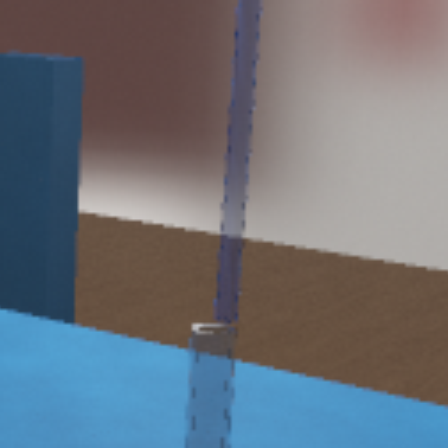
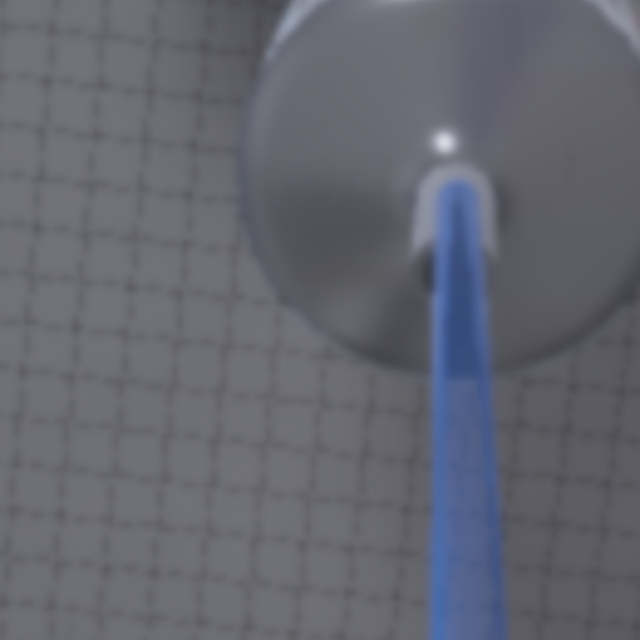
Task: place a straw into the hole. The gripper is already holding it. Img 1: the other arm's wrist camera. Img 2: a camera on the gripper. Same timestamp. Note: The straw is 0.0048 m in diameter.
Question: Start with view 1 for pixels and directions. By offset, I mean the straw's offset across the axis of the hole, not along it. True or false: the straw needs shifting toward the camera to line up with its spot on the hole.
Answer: True

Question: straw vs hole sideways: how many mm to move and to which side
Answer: 2.3 mm, left
